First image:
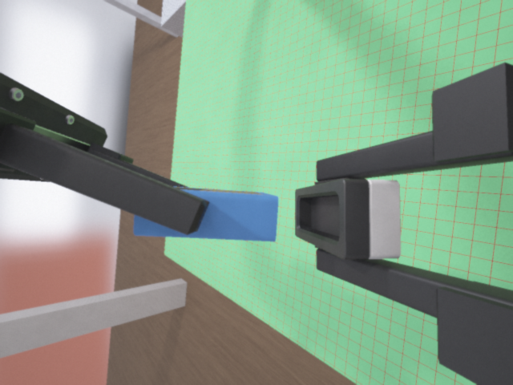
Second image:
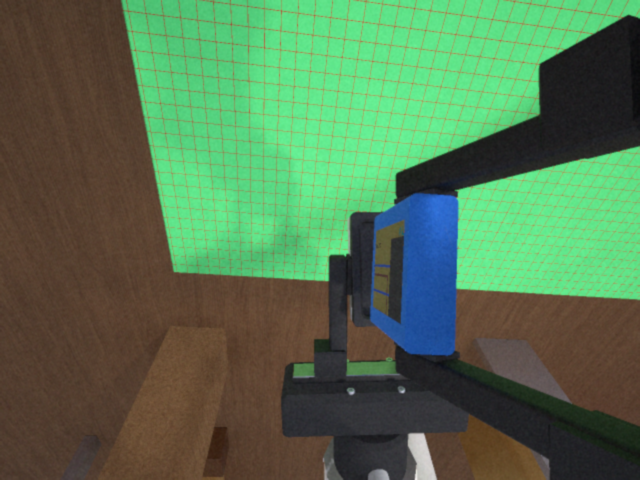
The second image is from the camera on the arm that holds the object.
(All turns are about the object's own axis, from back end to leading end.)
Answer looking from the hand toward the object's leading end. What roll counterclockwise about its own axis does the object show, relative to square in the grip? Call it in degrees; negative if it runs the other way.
-3
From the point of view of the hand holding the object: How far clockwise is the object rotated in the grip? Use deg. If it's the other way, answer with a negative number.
3
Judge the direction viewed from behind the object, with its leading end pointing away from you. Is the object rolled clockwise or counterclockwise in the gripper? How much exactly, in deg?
clockwise, 3°
